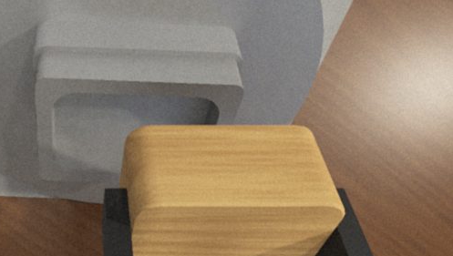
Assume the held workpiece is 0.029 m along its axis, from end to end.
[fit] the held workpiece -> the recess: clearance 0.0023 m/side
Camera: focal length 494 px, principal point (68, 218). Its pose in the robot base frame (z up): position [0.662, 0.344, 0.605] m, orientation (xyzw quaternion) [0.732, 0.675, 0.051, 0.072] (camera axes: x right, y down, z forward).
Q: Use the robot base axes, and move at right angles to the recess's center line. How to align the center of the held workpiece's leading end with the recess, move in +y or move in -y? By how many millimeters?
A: -y, 22.4 mm

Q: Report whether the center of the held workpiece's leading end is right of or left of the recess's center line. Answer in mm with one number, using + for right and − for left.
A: 24.4

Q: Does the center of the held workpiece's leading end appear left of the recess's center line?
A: No

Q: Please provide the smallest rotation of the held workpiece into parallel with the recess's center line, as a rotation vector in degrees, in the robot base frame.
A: [2, 0, -2]

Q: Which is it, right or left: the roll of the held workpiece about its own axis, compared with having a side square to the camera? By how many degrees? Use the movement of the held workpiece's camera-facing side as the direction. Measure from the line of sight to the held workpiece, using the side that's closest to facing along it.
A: Right, 21 deg

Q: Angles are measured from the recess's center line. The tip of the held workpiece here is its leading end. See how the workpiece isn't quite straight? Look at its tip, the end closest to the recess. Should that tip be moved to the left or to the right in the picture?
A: Right

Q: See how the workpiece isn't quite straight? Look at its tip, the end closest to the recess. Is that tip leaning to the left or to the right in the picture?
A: Left

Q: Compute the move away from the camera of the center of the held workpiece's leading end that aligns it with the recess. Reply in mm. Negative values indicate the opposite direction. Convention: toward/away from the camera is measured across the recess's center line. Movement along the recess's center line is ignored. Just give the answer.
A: 10.9
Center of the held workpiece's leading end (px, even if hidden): (208, 167)
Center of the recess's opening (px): (131, 138)
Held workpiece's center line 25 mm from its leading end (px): (223, 233)
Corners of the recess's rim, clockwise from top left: (51, 91), (225, 98), (198, 177), (52, 171)
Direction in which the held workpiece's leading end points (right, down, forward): [0.00, -0.80, 0.60]
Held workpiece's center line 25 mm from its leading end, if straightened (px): (220, 233)
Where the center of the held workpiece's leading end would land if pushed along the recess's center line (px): (198, 105)
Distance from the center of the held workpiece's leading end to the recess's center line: 26.8 mm
